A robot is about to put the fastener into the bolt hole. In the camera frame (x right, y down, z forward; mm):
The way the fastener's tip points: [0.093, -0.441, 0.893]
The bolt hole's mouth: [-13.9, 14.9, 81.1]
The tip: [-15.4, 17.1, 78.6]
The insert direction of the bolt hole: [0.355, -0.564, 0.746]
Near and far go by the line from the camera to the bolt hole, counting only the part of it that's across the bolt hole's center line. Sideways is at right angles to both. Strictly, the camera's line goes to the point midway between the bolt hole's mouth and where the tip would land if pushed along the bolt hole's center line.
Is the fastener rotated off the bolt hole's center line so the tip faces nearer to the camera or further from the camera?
Further

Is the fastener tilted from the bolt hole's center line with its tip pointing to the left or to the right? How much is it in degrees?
8 deg left

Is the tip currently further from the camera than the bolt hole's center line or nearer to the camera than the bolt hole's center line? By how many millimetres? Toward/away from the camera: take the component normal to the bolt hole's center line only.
0.3 mm further
